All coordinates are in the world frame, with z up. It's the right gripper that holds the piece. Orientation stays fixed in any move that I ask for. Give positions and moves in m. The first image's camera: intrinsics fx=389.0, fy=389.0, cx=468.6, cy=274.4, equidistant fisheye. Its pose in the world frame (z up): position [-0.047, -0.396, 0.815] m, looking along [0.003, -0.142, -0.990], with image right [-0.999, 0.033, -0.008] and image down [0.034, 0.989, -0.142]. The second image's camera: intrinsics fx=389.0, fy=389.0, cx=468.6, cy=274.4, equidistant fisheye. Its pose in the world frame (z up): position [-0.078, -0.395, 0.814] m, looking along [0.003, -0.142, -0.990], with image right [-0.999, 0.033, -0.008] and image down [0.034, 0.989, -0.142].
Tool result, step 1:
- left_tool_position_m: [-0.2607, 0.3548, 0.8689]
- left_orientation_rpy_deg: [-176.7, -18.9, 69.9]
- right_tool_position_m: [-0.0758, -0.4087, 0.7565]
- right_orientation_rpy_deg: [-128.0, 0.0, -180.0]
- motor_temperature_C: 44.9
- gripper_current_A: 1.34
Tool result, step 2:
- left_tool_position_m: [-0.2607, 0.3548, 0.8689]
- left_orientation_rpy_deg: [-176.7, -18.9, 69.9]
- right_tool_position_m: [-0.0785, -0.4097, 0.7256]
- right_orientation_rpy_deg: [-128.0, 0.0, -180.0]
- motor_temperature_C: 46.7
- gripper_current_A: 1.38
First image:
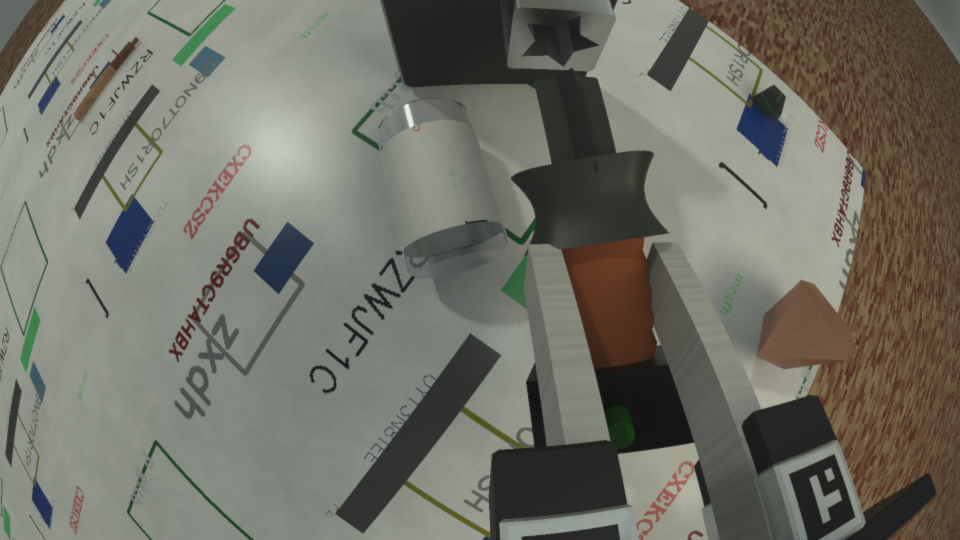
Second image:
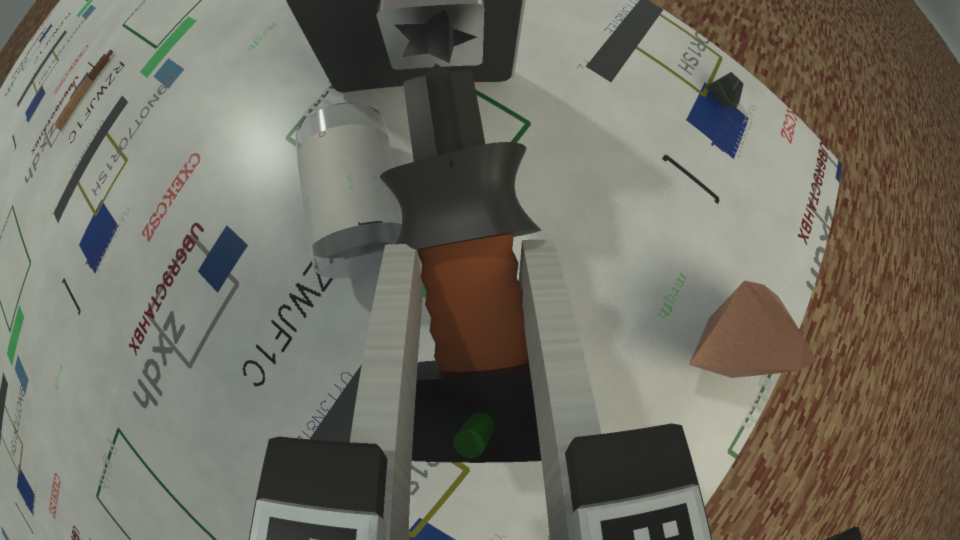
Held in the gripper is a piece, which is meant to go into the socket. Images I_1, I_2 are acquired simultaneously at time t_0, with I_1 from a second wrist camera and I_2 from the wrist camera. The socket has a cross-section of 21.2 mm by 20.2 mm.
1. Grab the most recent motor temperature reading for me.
46.7 C
